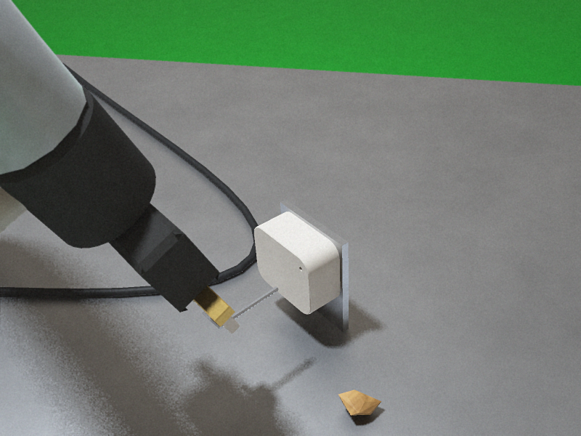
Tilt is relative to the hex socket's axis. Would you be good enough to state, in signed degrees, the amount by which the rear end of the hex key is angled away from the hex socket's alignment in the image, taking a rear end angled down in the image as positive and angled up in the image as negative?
+3.2°

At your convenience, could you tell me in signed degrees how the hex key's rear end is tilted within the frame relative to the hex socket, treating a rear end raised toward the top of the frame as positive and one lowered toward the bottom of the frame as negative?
-3.2°

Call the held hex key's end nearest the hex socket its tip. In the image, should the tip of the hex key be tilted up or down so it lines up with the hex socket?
down

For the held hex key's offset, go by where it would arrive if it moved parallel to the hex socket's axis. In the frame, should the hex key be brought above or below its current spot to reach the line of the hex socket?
Above
